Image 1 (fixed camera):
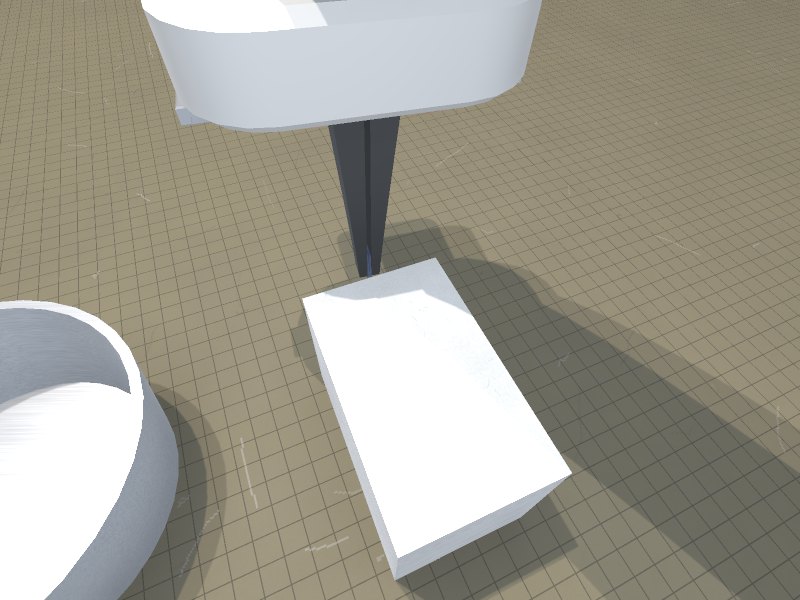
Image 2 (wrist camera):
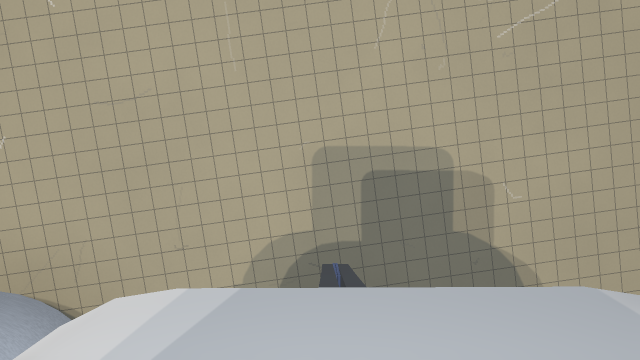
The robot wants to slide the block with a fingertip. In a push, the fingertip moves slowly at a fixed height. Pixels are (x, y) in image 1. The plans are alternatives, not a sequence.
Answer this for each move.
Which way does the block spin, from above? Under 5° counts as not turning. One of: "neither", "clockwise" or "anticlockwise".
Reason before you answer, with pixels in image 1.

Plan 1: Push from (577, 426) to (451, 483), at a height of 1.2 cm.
Center of mass: (415, 412)
Looking along the push, its line passes 2.4 cm left of the center of mass.
Pushing on the left turns it clockwise.
Answer: clockwise

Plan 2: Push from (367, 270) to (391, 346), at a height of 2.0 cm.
Center of mass: (415, 412)
The line of the push goes through the center of mass.
That leaves almost no lever to turn it.
Answer: neither

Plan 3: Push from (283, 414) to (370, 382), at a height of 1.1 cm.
Center of mass: (415, 412)
Looking along the push, its line passes 2.7 cm left of the center of mass.
Pushing on the left turns it clockwise.
Answer: clockwise

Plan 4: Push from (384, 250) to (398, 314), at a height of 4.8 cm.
Center of mass: (415, 412)
Looking along the push, its line passes 0.1 cm right of the center of mass.
That leaves almost no lever to turn it.
Answer: neither
